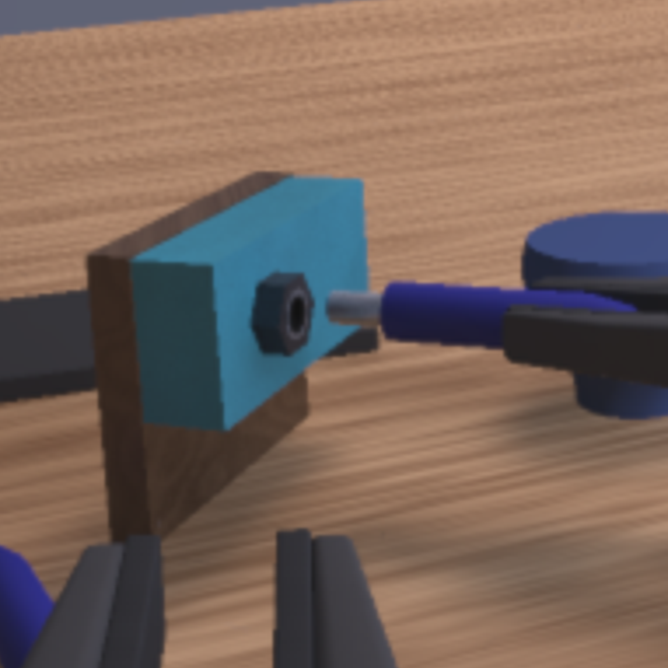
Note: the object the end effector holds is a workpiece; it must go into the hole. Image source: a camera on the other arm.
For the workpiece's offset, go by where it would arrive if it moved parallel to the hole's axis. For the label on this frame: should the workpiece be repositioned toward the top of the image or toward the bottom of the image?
Bottom
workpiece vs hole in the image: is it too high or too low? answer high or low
high
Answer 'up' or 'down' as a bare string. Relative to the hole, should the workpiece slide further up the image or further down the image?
down
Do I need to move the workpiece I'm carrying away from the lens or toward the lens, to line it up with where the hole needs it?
I need to move it toward the lens.
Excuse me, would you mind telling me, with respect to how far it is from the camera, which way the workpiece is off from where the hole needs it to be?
Too far from the camera
